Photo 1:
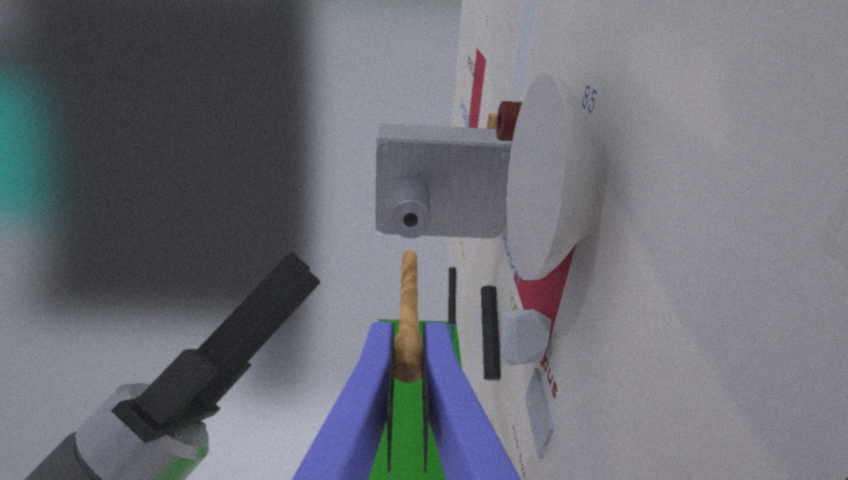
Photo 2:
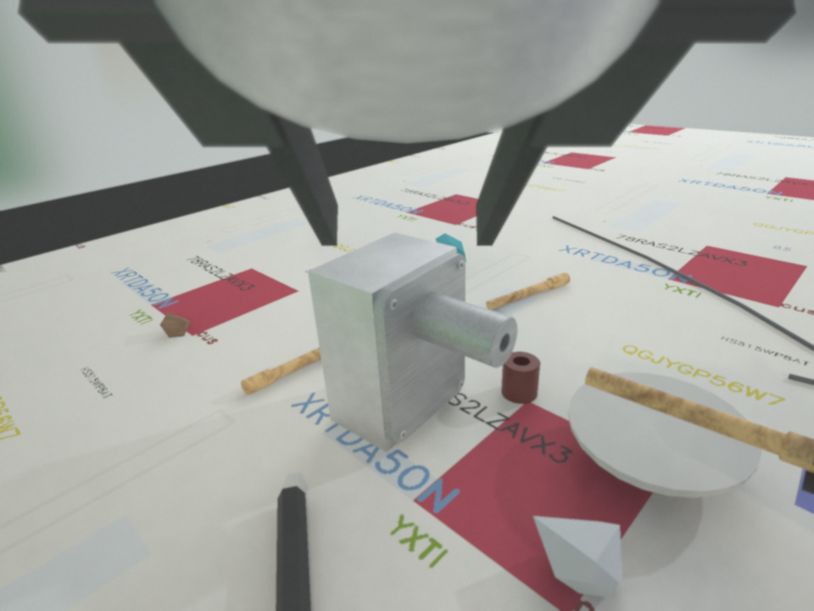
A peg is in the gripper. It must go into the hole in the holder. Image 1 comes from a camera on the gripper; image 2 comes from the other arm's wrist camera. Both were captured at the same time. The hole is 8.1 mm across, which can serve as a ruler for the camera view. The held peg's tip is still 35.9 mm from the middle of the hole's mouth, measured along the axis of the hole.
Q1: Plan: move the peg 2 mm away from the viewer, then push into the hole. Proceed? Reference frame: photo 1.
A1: No. That move goes the wrong way. Shift the peg 2 mm toward the viewer. Then slide it straight in.
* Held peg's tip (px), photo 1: (409, 256)
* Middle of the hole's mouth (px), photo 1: (410, 220)
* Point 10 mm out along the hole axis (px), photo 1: (410, 228)
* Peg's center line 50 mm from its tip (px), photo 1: (408, 322)
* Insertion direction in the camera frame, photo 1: [-0.02, -0.46, 0.89]
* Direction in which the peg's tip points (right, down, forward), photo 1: [-0.02, -0.46, 0.89]
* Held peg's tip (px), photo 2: (588, 375)
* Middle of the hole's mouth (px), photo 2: (504, 342)
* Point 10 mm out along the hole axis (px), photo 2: (527, 350)
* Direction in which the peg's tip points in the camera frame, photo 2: [-0.77, -0.27, 0.58]
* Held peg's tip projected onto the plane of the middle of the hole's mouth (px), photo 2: (501, 344)
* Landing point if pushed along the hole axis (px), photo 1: (410, 224)
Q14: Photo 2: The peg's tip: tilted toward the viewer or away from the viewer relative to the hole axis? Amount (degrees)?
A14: 0°
